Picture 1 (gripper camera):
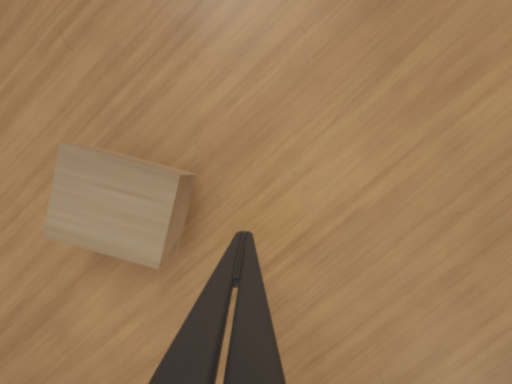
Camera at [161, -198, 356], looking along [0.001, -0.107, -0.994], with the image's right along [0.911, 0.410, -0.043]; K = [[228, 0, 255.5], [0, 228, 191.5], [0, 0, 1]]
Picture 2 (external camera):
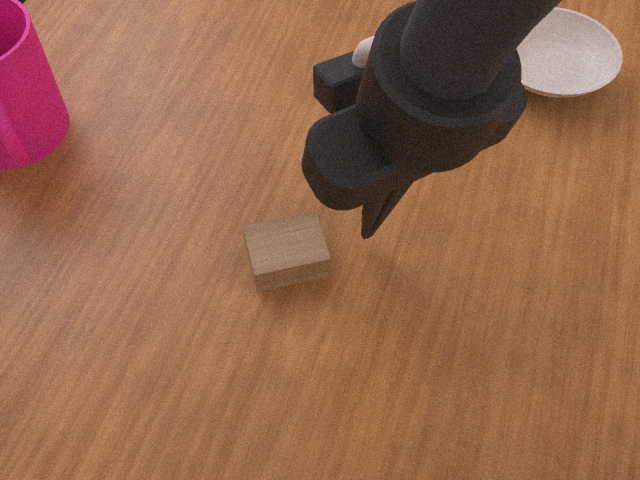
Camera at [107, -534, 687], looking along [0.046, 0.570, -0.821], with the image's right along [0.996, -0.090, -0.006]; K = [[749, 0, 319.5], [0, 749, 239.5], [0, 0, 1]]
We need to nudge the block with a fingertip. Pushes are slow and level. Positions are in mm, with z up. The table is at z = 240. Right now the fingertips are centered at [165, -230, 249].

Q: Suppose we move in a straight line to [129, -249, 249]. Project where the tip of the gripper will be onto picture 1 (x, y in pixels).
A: [161, 238]

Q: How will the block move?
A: It slides, and turns clockwise by about 15° (seen from above).
